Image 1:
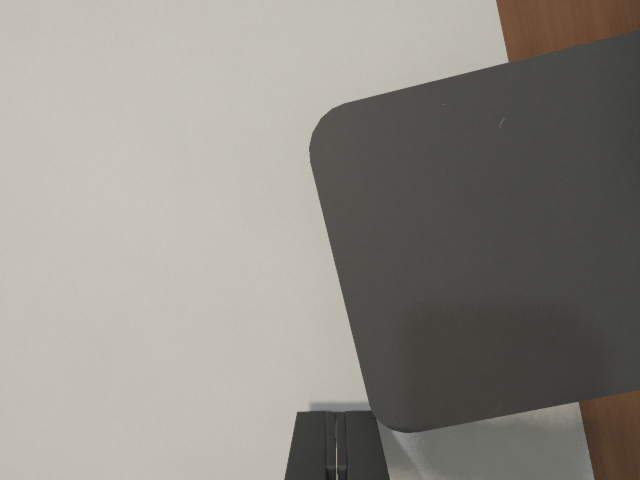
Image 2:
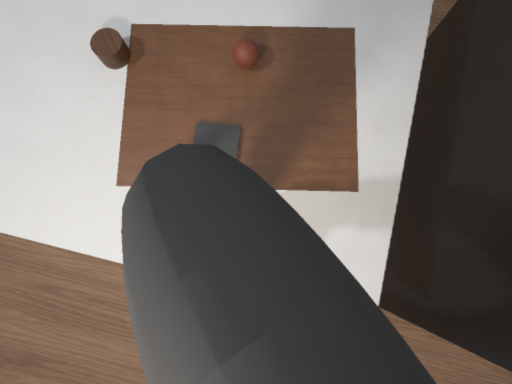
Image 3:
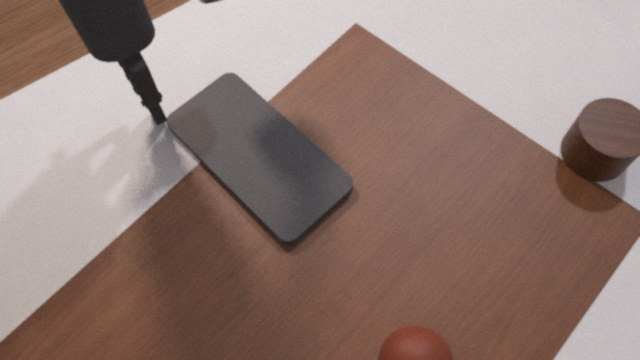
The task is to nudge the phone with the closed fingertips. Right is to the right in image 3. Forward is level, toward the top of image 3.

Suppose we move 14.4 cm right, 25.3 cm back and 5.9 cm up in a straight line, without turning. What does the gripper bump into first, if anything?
The phone
